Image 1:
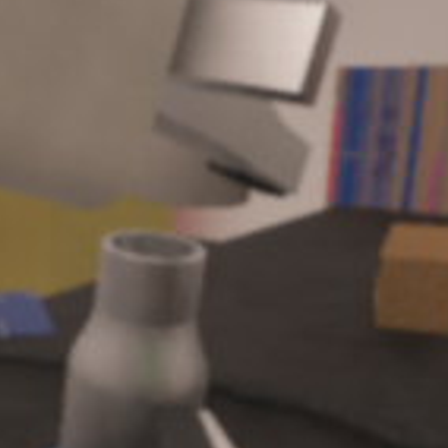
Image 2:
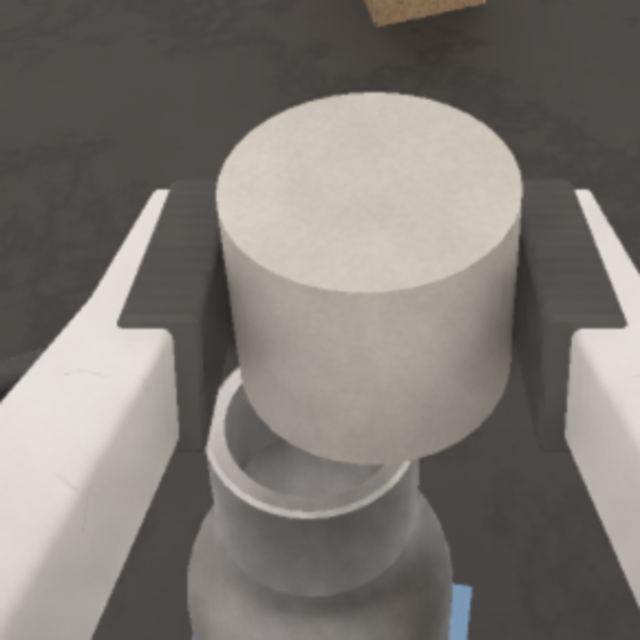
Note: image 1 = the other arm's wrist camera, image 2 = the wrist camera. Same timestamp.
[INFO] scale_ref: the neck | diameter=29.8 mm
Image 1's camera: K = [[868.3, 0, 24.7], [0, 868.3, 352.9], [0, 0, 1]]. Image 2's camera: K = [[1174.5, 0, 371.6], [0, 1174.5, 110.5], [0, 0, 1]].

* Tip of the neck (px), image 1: [153, 245]
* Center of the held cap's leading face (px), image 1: [184, 194]
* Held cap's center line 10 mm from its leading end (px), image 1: [189, 156]
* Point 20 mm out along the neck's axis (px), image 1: [163, 175]
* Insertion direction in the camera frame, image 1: [-0.07, 0.91, 0.40]
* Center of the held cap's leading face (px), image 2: [374, 352]
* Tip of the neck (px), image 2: [312, 420]
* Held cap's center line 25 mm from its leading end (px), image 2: [369, 206]
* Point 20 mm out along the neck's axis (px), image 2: [307, 322]
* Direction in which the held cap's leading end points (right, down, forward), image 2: [0.02, 0.80, 0.60]
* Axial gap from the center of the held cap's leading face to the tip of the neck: 16.9 mm
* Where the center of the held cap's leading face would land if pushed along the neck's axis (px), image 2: [374, 434]
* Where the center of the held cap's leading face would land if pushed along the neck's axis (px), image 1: [176, 253]
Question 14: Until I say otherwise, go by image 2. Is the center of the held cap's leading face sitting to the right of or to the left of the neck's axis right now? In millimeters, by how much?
Right, 8.5 mm
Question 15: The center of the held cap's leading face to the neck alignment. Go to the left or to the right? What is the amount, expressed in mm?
Left, 8.5 mm
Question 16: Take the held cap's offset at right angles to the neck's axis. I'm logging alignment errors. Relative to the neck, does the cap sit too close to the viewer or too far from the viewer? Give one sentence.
It sits too close to the viewer.
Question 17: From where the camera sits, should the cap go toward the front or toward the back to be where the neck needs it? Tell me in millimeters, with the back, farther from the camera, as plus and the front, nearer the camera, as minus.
+2.7 mm
